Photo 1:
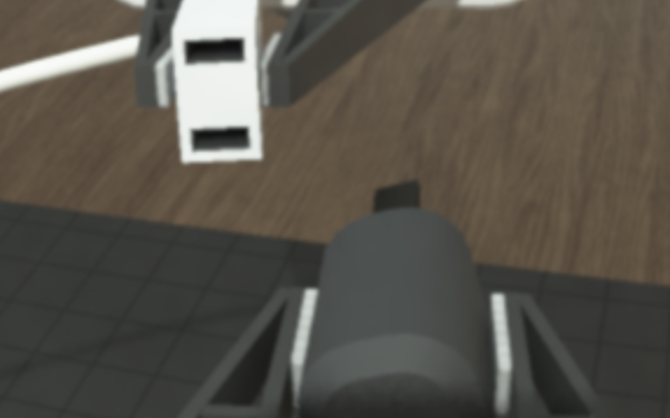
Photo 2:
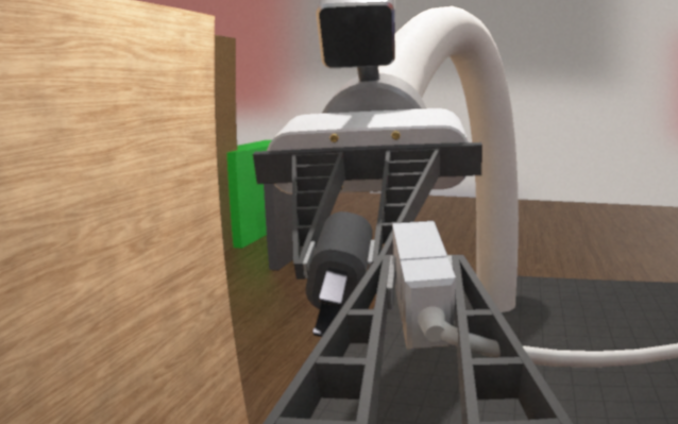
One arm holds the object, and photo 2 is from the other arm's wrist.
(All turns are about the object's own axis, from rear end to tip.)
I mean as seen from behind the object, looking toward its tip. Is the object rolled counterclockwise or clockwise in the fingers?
counterclockwise

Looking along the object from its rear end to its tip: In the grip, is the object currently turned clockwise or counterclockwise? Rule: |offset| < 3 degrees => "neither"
counterclockwise
